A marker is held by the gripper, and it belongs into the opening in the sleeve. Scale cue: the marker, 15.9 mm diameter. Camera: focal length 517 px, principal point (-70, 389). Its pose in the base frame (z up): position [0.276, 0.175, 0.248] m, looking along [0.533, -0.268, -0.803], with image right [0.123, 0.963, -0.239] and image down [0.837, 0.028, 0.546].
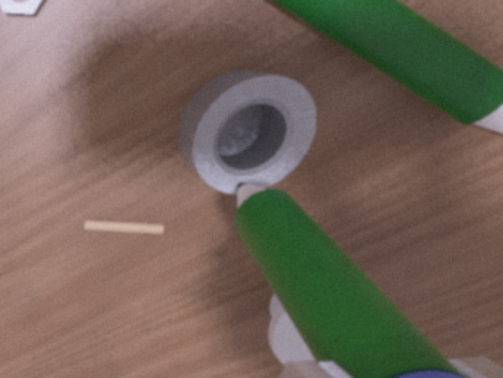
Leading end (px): (240, 184)
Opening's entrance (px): (252, 138)
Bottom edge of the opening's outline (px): (242, 170)
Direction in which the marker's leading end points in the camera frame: [0.23, -0.60, 0.77]
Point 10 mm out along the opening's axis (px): (260, 143)
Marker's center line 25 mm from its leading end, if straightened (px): (259, 202)
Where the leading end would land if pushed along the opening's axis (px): (239, 183)
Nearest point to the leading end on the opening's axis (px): (253, 139)
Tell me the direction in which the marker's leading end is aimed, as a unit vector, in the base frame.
[-0.06, 0.00, -1.00]
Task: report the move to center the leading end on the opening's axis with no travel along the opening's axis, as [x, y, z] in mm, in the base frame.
[-14.4, 1.5, 0.0]
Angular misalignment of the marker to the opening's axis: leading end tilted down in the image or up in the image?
Up
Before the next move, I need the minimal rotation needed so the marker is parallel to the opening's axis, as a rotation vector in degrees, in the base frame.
[0, -4, 0]
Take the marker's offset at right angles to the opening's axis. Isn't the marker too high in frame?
No
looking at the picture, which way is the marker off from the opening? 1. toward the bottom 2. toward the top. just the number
1
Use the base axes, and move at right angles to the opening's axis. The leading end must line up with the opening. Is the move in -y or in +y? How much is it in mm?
1.5 mm +y
